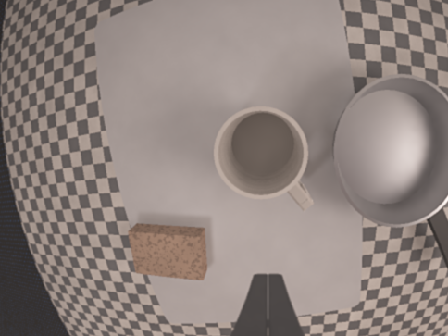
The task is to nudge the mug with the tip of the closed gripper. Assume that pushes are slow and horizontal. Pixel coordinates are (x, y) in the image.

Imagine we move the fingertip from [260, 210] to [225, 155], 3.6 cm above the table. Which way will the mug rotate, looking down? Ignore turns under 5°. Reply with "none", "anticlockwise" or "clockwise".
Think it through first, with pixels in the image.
In the image, it goes mostly up.
The center of mass is at [266, 151].
The push's line passes left of the center of mass.
Pushing up, left of the center of mass, turns it clockwise.
Answer: clockwise
